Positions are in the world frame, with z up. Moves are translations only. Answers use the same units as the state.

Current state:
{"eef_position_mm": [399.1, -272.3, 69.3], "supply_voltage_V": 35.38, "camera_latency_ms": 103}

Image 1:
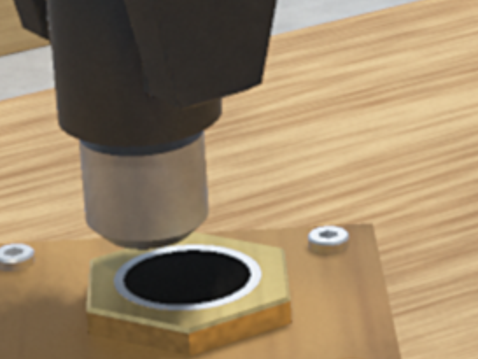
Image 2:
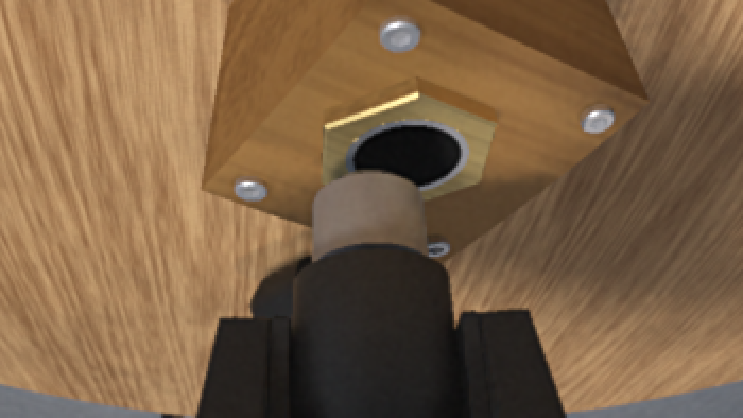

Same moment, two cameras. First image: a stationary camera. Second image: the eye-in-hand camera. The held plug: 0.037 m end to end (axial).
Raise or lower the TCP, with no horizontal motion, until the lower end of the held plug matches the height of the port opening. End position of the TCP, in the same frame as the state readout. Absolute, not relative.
[399.1, -272.3, 65.2]
